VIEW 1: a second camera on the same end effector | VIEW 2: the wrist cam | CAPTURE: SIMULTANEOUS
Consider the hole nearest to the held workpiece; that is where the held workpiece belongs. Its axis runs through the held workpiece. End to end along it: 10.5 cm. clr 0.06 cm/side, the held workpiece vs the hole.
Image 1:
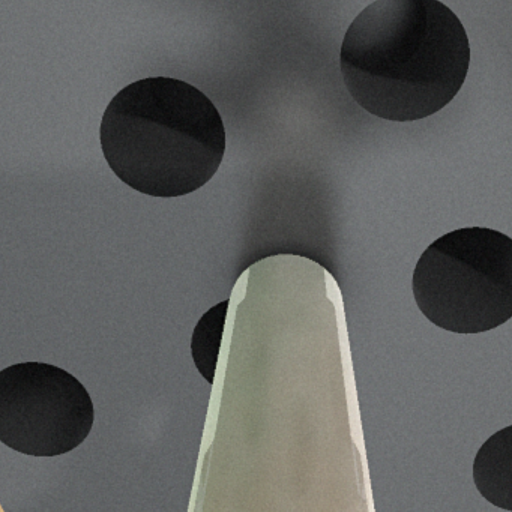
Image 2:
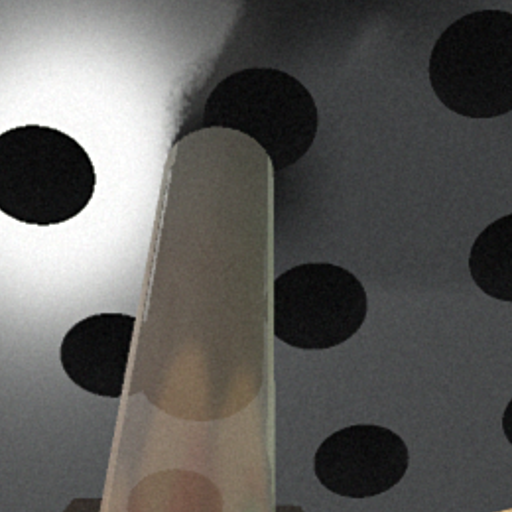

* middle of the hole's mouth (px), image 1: (248, 347)
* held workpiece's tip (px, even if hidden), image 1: (286, 305)
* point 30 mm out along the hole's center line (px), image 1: (235, 449)
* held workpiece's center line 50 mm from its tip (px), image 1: (282, 471)
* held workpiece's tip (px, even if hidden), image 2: (218, 172)
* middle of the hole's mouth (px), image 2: (260, 121)
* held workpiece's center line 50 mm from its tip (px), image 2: (204, 336)
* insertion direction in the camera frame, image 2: [-0.07, -0.42, 0.91]
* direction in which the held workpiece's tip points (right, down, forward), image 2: [-0.06, -0.48, 0.87]
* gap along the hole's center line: 2.3 mm
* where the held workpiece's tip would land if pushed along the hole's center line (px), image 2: (219, 167)
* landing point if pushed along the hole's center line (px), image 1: (286, 299)
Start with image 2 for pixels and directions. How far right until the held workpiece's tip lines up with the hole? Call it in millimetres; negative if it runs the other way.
8.0
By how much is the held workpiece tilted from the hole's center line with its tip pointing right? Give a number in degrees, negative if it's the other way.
0.6
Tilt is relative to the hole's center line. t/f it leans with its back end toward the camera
false
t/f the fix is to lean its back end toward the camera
true
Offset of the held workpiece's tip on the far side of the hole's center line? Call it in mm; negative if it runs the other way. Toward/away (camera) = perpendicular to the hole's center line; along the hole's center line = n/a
10.6
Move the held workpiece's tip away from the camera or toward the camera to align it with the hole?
toward
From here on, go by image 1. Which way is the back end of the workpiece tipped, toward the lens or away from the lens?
Toward the lens
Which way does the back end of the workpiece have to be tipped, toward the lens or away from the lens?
Away from the lens
